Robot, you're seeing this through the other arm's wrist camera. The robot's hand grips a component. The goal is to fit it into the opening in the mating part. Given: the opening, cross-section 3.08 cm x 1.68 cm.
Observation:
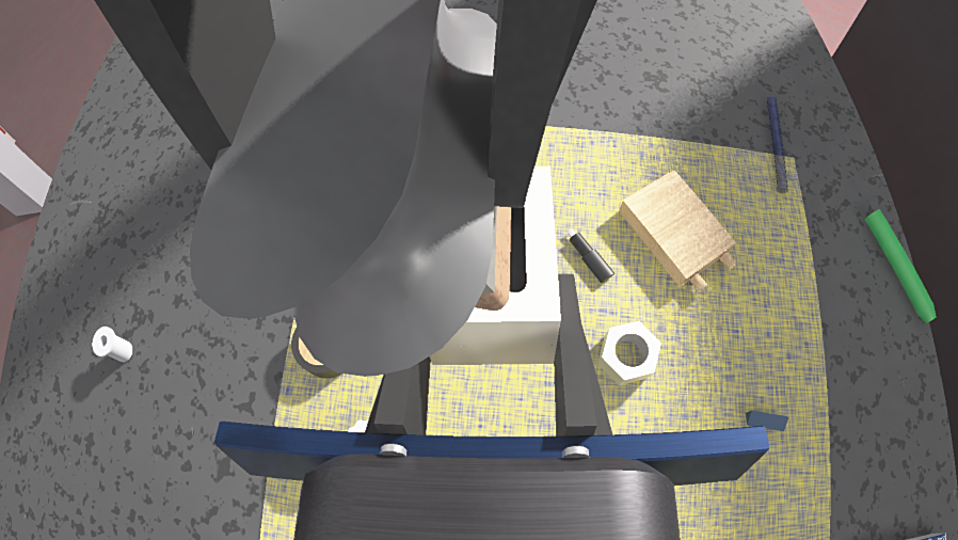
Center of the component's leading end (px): (474, 241)
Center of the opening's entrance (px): (489, 236)
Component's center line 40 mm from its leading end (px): (333, 70)
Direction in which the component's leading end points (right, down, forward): [0.32, 0.41, 0.85]
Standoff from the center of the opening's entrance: 31 mm
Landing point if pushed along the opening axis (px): (483, 326)
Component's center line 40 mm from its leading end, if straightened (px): (453, 26)
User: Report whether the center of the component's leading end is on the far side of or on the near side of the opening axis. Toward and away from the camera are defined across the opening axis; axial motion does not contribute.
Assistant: Near side
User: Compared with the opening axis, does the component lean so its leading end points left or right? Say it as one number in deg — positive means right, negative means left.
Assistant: 19
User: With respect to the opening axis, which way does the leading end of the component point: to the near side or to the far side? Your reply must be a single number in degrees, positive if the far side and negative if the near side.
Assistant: 4
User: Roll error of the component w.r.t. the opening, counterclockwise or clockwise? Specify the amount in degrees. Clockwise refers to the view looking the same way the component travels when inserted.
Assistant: Clockwise, 2°
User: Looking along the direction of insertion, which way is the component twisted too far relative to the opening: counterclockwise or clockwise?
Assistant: clockwise
